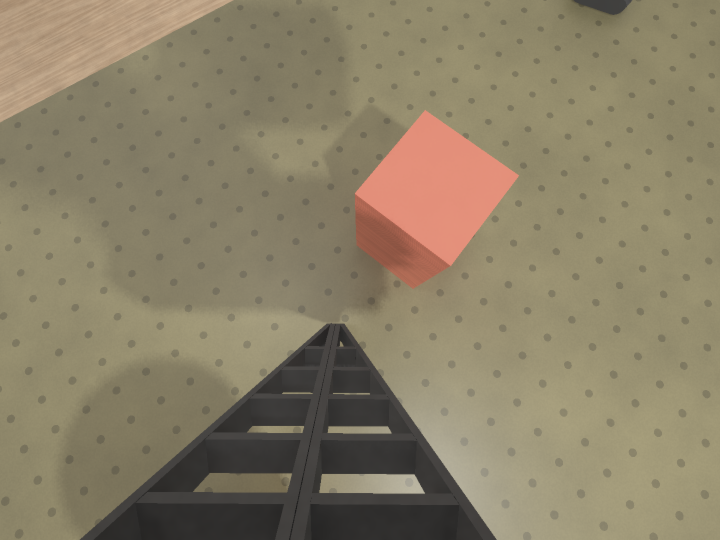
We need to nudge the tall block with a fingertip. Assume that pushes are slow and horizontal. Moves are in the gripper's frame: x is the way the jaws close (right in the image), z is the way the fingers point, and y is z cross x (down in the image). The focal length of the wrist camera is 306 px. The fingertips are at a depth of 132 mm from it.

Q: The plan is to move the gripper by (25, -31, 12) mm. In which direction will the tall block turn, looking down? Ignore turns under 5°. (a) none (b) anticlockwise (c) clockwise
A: a
